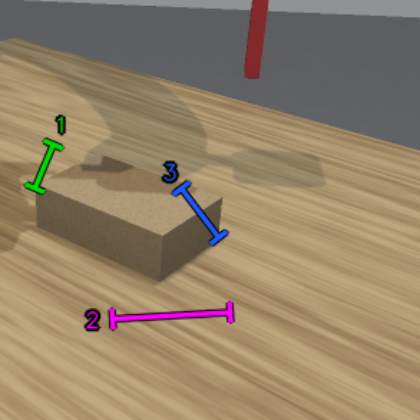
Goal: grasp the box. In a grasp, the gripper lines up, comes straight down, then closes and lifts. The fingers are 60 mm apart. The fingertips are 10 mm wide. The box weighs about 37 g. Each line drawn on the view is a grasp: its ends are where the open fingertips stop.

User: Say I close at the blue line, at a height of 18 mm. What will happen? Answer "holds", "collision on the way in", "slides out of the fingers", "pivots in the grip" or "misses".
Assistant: slides out of the fingers
